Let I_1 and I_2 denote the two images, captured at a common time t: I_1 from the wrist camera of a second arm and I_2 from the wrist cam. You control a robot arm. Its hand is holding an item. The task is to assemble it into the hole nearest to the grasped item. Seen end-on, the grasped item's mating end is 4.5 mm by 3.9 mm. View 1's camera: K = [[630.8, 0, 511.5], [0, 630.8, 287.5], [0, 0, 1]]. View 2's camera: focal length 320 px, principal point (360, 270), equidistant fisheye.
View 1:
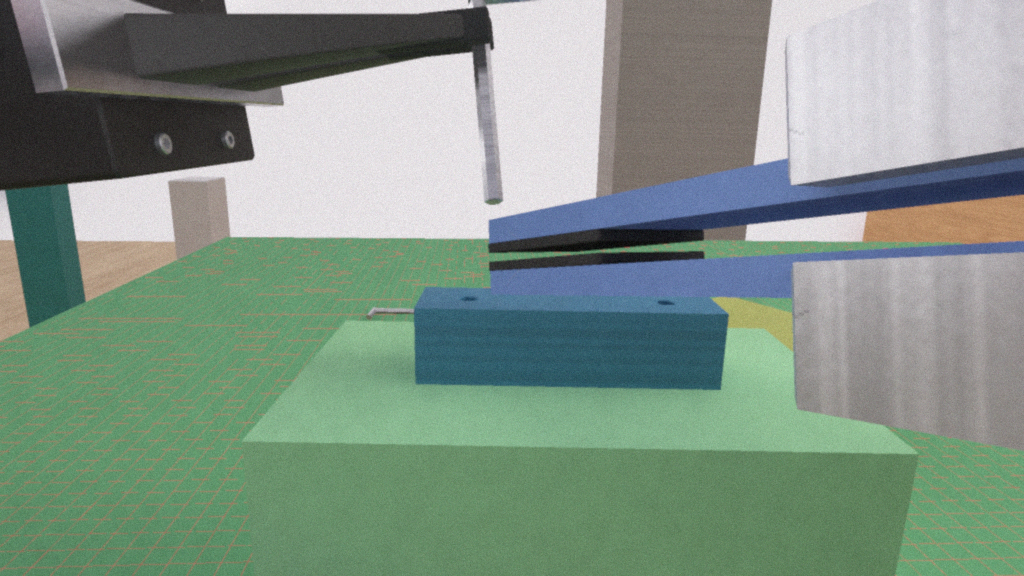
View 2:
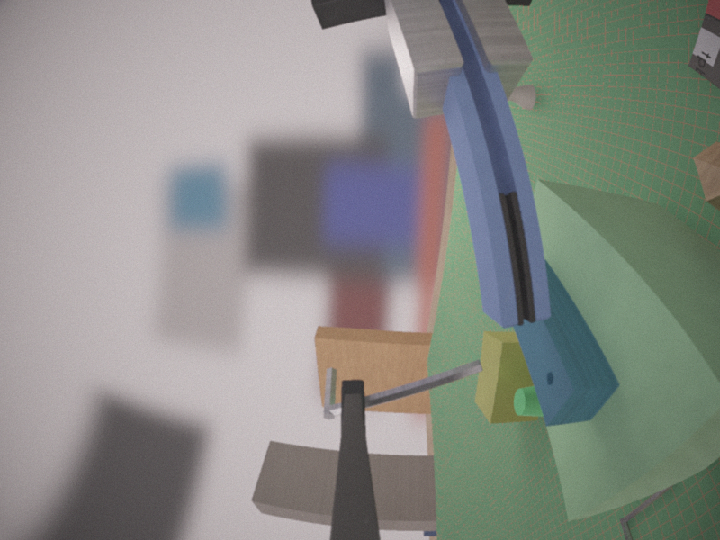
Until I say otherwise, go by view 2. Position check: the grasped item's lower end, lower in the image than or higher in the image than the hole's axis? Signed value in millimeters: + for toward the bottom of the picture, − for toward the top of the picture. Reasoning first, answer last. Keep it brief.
Leading end at (481, 365), hole at (549, 378)
Gap along the axis ≈ 23.7 mm
Pushed straight in, it lands at (545, 363)
Its miss has a component of 15.0 px toward the top of the picture
Scale that way ≈ 2.99 px/mm
Offset = 15.0 / 2.99 = 5.0 mm
=> -5.0

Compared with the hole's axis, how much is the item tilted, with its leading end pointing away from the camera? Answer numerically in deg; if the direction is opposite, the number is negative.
-17

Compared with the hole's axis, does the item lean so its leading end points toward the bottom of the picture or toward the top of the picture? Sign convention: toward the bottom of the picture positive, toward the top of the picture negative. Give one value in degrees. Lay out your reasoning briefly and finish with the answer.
Leading end at (481, 365)
50 mm back along its center line: (340, 408)
If it were straight, that would be at (323, 357)
The difference has a component of 51.7 px toward the bottom of the picture
At about 2.96 px/mm, that's 51.7 / 2.96 = 17.5 mm
Its back end leans asin(17.5 / 50) = 20° that way, so its leading end points toward the top of the picture
=> -20

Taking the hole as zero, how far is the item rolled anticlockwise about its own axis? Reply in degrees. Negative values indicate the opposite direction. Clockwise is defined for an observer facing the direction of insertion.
0

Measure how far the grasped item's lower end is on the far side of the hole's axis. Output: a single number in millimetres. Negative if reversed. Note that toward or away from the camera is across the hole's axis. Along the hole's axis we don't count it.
3.2

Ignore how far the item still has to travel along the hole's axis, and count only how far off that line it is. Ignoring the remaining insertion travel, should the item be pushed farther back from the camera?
No.

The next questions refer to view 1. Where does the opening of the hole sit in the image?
(468, 298)

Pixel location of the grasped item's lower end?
(493, 202)

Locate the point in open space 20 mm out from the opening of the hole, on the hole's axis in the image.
(468, 217)

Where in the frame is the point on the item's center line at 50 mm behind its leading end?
(478, 12)

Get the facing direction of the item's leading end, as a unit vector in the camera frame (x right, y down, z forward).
[0.08, 0.98, -0.19]

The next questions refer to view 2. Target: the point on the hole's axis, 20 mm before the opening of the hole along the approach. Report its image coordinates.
(495, 380)

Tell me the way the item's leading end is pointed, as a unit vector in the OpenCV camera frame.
[0.91, -0.36, -0.22]

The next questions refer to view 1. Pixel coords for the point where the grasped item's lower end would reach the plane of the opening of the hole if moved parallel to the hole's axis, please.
(492, 299)
